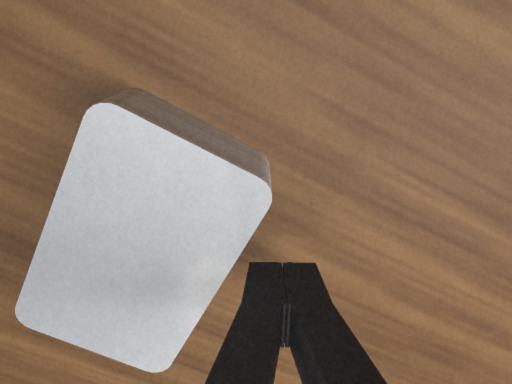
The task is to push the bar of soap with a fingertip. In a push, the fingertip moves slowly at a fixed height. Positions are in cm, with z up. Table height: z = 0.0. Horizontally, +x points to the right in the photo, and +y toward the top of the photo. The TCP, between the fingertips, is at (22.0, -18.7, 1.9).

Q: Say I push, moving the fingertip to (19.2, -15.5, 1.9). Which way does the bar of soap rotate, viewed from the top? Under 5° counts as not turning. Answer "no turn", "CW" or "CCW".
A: CCW
